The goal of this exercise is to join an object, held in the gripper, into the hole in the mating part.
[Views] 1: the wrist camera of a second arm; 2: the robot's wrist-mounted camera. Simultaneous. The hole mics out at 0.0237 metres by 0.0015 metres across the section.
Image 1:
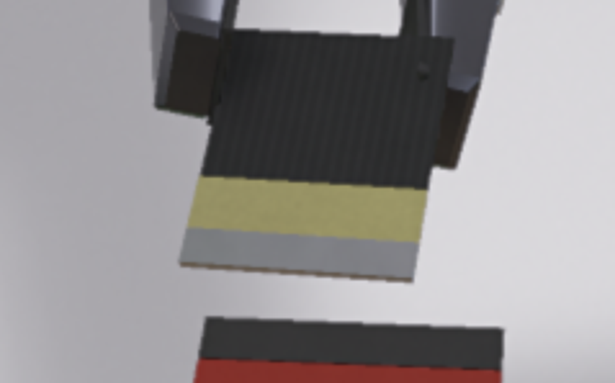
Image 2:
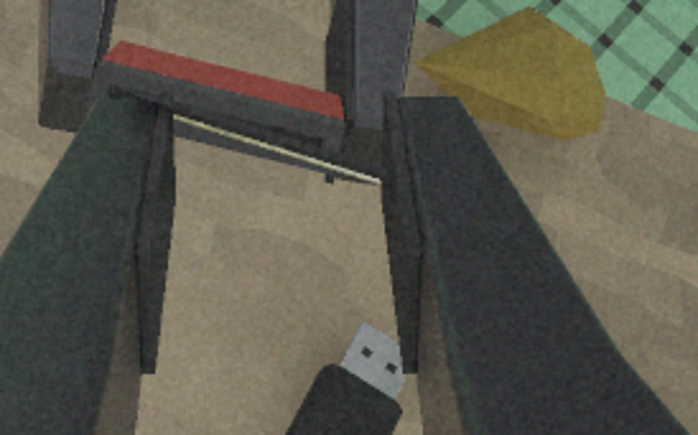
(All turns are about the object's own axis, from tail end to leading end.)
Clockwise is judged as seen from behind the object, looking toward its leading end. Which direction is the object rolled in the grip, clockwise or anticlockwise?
clockwise

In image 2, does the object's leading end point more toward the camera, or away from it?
away

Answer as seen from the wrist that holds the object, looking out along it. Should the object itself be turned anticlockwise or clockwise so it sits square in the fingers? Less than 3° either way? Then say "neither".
anticlockwise

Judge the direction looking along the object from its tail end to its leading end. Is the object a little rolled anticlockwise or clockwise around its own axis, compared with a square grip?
clockwise

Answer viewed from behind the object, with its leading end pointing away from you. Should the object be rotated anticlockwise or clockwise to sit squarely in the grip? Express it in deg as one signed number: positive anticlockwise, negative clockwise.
18.0
